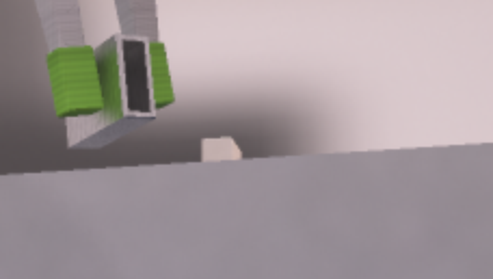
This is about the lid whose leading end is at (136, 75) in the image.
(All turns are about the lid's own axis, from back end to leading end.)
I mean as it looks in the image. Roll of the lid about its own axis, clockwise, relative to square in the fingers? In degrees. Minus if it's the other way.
7
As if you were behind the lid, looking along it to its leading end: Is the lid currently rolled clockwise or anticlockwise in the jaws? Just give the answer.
Anticlockwise
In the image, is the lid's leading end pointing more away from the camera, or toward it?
Toward
